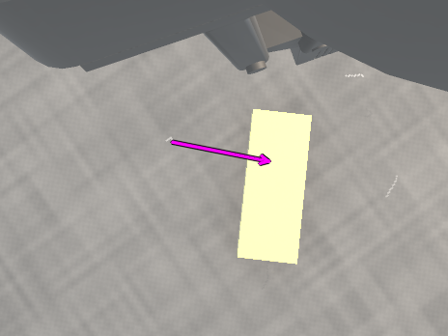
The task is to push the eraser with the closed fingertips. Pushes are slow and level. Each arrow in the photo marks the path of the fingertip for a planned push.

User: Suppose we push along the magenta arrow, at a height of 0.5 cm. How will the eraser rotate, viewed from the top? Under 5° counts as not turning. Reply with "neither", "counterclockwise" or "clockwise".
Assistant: clockwise

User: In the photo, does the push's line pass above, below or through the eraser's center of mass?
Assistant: Above it

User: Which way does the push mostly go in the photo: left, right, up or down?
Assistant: right

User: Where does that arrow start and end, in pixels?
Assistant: From (172, 142) to (268, 161)
